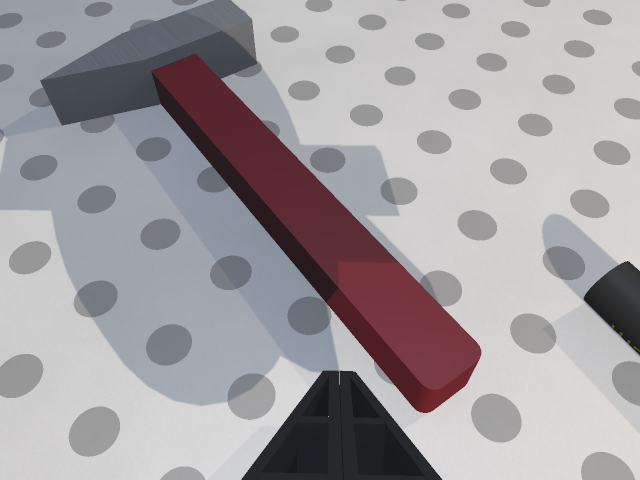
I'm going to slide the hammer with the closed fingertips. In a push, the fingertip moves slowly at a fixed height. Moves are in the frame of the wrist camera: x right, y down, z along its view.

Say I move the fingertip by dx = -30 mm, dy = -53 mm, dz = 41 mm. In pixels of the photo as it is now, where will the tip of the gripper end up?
(238, 186)

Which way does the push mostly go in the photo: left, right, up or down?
up

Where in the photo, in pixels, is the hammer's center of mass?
(181, 71)

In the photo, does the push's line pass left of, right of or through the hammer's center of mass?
Through it

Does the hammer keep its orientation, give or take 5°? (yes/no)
yes
